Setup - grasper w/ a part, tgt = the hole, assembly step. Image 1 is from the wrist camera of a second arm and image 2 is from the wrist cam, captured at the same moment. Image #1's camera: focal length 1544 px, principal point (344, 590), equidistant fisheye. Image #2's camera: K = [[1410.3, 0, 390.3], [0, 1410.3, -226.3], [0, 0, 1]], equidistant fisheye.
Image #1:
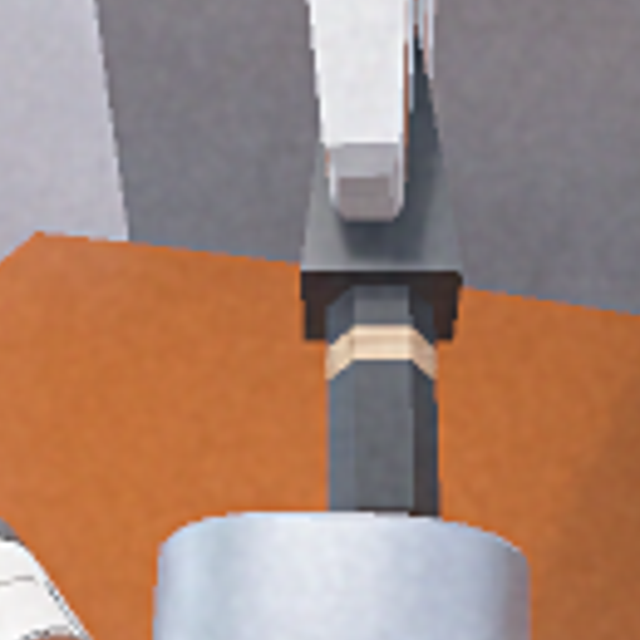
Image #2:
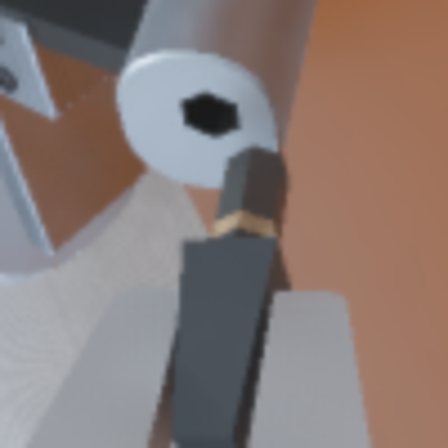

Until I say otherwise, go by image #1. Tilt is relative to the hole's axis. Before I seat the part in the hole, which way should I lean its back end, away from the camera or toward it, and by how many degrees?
Toward the camera, by 4 degrees.
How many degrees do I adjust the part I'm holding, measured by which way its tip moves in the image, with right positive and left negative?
-3°
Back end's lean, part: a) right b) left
b
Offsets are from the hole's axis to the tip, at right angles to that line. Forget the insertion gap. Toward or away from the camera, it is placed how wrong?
Too far away from the camera
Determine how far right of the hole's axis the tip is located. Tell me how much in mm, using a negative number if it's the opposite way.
4
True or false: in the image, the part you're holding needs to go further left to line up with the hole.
True
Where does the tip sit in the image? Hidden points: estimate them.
(383, 527)
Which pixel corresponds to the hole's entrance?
(317, 565)
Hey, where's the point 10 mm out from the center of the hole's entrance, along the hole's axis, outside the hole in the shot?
(326, 400)
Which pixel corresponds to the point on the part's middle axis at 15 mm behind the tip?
(380, 309)
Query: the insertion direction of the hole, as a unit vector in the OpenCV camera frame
[-0.05, 0.96, -0.26]
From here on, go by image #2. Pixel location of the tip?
(259, 167)
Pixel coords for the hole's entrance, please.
(210, 115)
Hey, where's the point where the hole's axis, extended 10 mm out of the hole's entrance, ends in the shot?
(190, 184)
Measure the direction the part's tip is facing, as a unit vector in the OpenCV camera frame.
[0.05, -0.46, 0.89]
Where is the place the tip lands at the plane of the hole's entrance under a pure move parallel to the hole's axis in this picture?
(265, 139)
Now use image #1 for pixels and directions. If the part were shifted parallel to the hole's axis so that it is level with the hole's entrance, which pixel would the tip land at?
(381, 592)
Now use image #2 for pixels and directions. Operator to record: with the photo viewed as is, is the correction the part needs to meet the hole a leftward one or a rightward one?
Leftward
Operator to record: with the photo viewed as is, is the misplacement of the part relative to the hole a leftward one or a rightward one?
Rightward
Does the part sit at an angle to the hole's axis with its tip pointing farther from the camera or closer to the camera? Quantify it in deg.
4° farther
